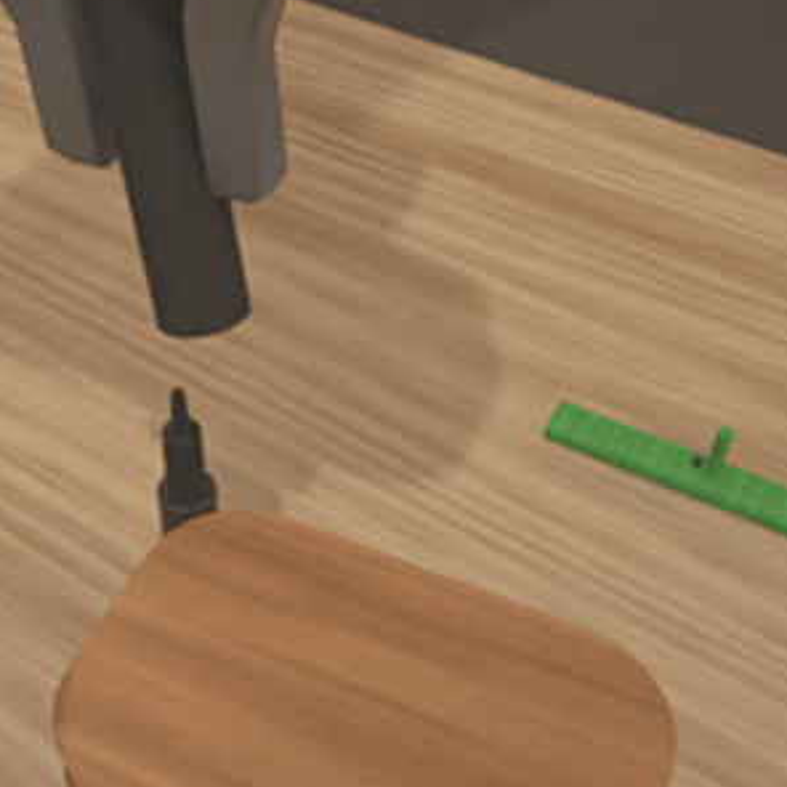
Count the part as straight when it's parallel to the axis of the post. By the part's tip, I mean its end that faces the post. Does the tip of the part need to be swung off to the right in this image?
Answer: No.
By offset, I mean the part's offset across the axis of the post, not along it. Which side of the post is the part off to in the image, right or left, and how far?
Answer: Right, 4.2 mm
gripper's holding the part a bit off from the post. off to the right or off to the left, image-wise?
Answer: to the right
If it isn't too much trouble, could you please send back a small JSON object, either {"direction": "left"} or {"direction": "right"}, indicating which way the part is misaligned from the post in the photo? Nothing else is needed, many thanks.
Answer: {"direction": "right"}
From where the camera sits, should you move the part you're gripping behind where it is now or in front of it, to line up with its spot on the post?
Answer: Behind
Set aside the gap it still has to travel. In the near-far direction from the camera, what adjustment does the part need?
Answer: Move it farther from the camera.
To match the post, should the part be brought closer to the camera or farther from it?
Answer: Farther
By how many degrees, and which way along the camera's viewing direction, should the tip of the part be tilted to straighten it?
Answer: 17.0° away from the camera
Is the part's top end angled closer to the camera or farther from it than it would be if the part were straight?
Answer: It's angled farther from the camera.
